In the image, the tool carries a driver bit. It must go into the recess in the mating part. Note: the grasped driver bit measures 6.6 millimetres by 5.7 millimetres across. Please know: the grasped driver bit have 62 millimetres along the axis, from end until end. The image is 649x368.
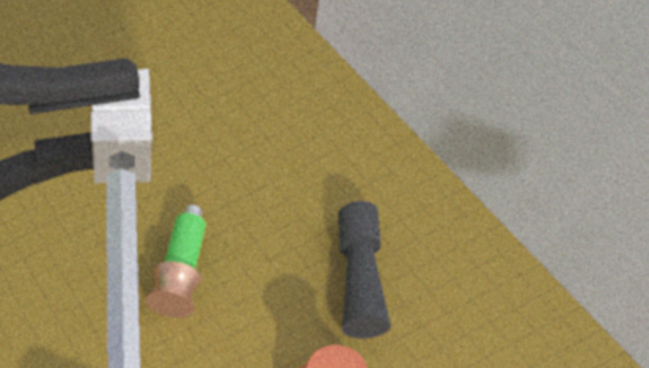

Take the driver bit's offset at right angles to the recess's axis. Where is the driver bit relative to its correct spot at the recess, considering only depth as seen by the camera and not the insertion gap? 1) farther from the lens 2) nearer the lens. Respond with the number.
2

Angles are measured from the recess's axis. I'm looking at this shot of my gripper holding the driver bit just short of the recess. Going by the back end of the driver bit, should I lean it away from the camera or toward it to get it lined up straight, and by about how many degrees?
Toward the camera, 6°

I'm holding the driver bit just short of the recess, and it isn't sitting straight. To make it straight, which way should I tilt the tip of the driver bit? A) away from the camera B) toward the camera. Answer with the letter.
A

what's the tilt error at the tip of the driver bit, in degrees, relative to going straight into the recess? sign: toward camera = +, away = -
+6°
